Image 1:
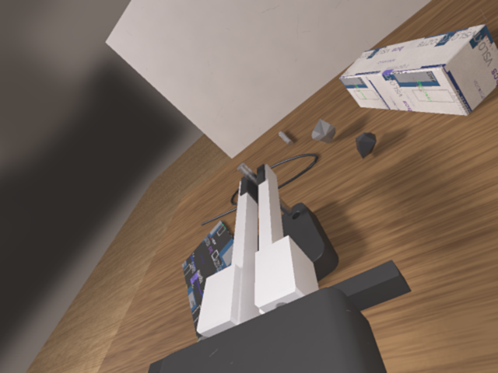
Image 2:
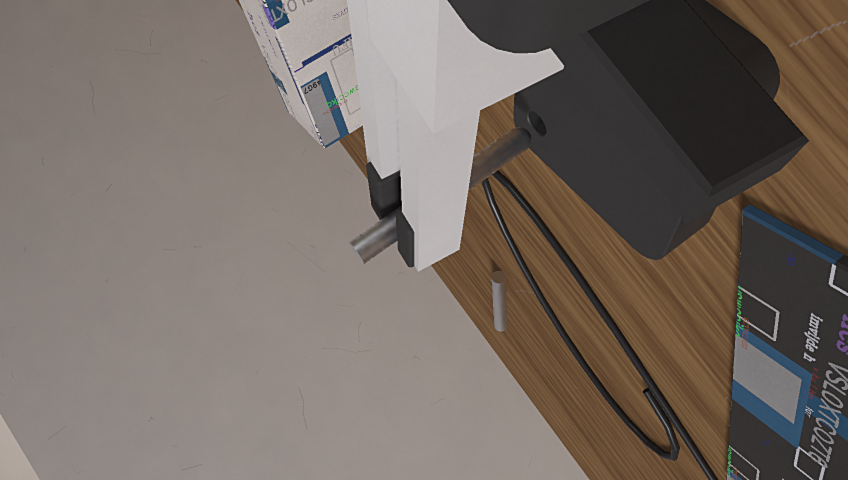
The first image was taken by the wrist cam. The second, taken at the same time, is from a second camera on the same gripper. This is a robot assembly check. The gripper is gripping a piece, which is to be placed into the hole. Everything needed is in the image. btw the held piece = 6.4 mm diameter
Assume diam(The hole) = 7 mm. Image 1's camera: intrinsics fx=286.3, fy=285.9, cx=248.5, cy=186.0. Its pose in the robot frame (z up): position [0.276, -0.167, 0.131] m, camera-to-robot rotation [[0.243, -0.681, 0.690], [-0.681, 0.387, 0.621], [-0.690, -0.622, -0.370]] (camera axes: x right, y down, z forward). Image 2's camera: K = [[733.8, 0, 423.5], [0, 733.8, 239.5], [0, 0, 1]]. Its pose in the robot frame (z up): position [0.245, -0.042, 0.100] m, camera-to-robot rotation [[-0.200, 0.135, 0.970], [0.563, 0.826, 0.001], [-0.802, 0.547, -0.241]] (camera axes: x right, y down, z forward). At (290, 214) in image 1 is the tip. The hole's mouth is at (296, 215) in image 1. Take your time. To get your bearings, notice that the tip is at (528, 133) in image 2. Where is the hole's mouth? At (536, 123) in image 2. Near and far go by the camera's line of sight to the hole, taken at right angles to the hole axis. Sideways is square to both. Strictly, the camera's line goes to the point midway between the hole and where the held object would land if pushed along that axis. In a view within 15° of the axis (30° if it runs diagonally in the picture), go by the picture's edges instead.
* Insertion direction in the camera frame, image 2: [0.80, -0.55, 0.24]
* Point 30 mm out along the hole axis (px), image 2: (443, 185)
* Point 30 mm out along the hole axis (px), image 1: (269, 190)
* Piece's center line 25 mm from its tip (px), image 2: (449, 188)

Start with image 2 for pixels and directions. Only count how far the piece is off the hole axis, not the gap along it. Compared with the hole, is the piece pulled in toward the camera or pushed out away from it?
Pulled in
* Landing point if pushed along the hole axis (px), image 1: (294, 217)

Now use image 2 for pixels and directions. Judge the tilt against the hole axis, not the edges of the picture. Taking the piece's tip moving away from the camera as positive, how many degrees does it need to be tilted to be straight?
3°

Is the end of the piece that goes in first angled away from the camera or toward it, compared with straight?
toward

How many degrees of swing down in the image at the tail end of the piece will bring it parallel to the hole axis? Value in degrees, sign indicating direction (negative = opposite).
-1

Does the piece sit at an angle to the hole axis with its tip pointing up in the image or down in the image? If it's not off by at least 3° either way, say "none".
none
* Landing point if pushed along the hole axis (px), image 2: (541, 124)
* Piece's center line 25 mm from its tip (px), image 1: (268, 192)

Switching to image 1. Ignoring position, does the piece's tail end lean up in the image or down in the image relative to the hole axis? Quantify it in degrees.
1° up
